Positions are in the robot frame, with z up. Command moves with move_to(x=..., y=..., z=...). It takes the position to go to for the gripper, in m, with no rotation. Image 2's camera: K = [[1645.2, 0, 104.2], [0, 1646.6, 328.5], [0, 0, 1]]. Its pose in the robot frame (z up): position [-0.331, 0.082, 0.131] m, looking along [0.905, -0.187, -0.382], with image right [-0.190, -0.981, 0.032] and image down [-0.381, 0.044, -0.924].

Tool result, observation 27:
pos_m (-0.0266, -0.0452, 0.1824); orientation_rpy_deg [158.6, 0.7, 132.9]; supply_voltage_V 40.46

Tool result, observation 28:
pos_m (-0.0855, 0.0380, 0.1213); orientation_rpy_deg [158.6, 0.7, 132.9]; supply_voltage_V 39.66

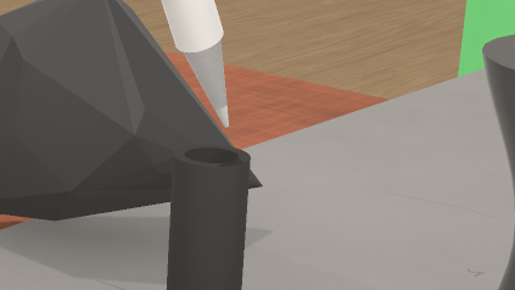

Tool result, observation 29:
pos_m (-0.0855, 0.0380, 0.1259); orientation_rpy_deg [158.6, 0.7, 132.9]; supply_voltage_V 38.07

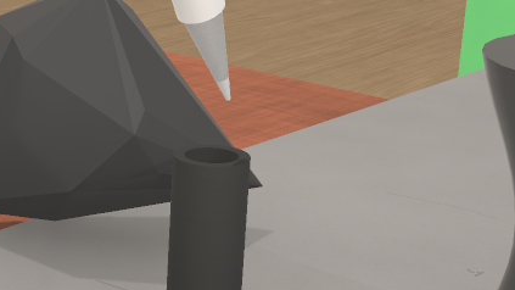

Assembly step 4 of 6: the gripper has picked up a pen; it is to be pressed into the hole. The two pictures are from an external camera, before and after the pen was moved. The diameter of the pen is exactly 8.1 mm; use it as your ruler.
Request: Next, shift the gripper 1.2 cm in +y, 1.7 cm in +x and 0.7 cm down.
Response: move_to(x=-0.0685, y=0.0500, z=0.1189)
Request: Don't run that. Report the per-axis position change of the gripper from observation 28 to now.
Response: (0.0000, 0.0000, 0.0046)
